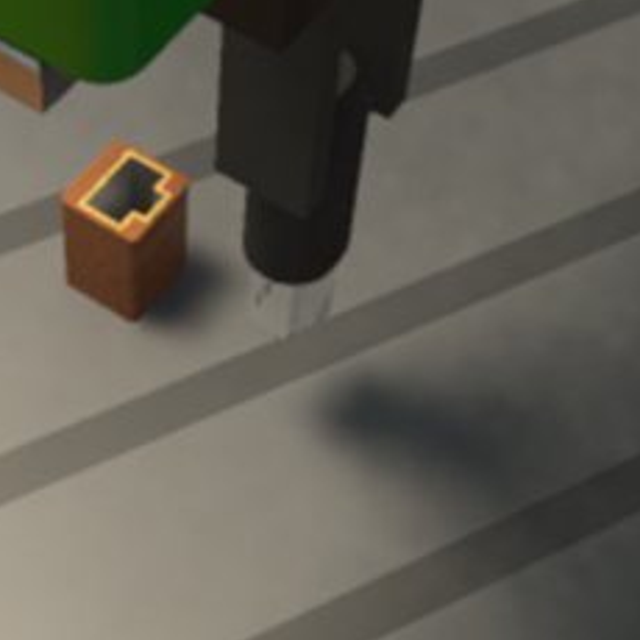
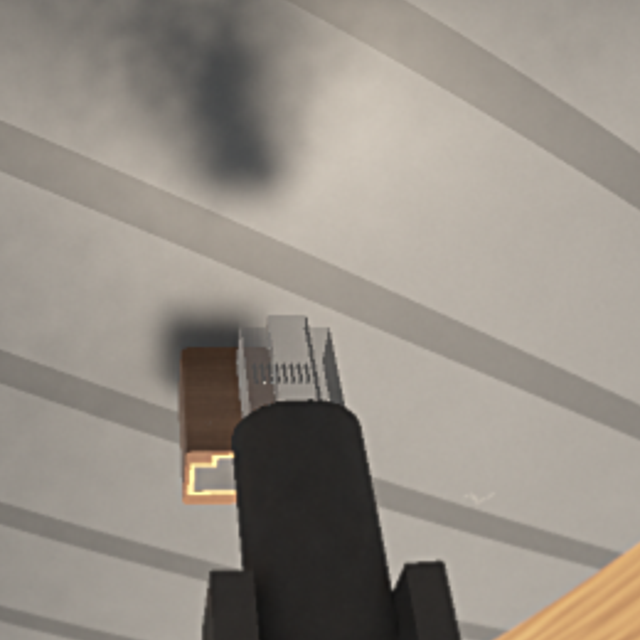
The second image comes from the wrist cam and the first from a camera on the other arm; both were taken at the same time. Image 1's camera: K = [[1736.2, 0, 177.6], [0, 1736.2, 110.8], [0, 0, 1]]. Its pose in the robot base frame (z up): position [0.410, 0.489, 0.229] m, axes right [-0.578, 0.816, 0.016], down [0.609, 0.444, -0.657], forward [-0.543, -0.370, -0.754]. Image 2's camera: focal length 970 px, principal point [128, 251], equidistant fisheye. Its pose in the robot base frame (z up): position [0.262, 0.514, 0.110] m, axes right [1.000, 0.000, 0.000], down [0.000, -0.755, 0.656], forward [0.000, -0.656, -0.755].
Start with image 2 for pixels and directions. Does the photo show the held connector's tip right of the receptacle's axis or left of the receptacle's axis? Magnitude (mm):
Right, 9.4 mm
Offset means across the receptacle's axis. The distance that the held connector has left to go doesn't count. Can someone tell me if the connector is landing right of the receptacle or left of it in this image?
It's landing right of it.
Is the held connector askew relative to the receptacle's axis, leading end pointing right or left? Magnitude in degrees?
0°
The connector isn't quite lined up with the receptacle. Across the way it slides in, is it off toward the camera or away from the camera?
toward
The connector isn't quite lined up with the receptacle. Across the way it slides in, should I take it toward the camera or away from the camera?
away
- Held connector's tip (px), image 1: [289, 304]
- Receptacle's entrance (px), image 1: [125, 189]
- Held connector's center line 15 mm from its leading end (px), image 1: [296, 242]
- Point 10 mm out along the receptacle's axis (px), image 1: [124, 147]
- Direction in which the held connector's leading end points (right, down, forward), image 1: [-0.02, 0.66, 0.75]
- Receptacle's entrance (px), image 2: [231, 478]
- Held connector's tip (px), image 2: [282, 343]
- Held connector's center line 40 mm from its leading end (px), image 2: [320, 616]
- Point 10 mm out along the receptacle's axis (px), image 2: [236, 532]
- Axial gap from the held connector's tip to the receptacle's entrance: 1.4 mm
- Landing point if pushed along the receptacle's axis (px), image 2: [281, 335]
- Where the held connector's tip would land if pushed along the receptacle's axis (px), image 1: [288, 310]
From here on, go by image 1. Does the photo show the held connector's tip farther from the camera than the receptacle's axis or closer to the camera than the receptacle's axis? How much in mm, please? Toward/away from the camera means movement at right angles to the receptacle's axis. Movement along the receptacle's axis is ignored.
Closer, 20.8 mm
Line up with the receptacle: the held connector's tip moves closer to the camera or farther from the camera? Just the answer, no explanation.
Farther
